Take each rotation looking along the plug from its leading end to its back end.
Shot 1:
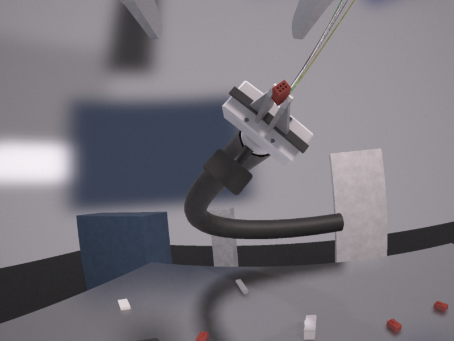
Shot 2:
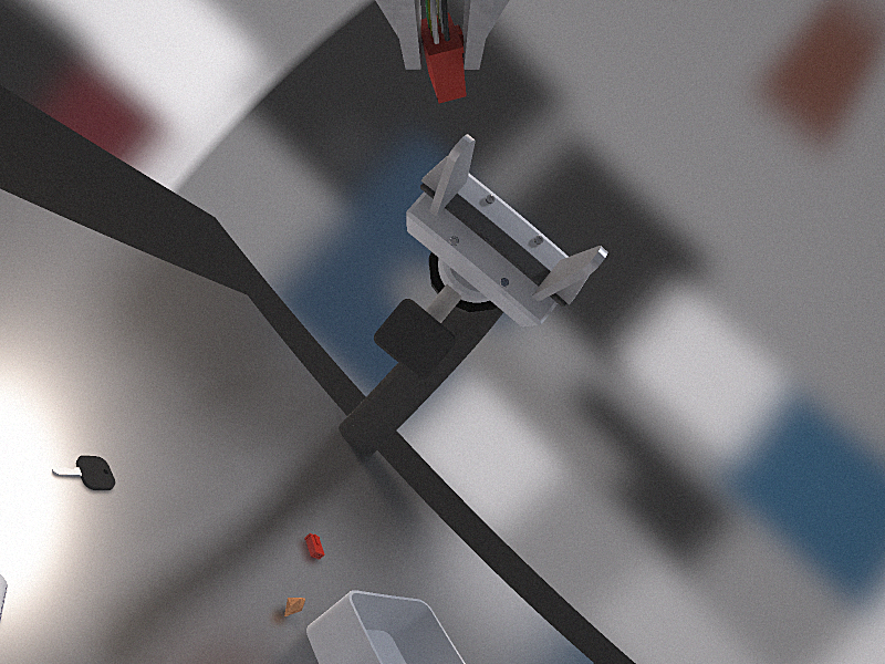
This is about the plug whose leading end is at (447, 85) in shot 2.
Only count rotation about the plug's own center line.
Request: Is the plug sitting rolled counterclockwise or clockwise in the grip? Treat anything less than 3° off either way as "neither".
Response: clockwise

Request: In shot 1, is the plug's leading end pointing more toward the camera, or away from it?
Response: toward

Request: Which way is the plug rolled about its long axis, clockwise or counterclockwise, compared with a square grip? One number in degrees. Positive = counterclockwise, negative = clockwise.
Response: -15

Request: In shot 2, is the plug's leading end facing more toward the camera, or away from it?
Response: away
